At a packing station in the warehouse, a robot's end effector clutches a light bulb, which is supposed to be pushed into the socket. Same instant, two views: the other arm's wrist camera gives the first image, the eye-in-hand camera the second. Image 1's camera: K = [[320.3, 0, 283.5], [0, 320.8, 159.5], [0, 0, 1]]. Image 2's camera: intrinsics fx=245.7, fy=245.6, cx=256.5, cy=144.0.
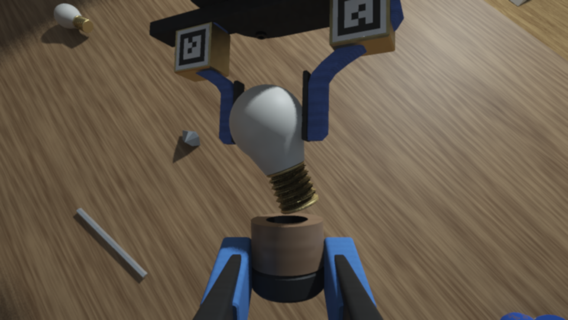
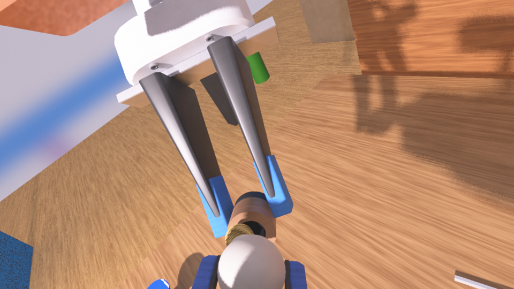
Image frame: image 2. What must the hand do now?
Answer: Swing the light bulb's tail end 15 degrees to the left and 15 degrees further from the camera, pivoting on its leading end. Shift the light bulb 5.7 mm to the right. Then slide it straight in.
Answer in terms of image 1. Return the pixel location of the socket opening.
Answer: (287, 219)
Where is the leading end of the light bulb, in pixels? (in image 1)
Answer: (300, 206)
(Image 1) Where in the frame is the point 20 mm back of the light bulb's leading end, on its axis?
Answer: (278, 150)
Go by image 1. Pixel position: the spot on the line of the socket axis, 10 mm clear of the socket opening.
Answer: (286, 190)
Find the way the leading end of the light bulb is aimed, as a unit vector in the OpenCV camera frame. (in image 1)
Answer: [0.36, 0.93, 0.07]
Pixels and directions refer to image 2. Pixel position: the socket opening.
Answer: (251, 233)
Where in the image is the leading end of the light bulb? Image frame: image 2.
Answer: (239, 236)
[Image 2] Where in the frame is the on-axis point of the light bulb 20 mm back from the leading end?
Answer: (246, 257)
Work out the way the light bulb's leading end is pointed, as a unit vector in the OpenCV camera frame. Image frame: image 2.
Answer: [-0.22, -0.05, 0.97]
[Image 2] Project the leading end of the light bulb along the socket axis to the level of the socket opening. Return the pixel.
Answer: (240, 230)
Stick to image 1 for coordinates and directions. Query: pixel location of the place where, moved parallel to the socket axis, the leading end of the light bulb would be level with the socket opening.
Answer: (300, 221)
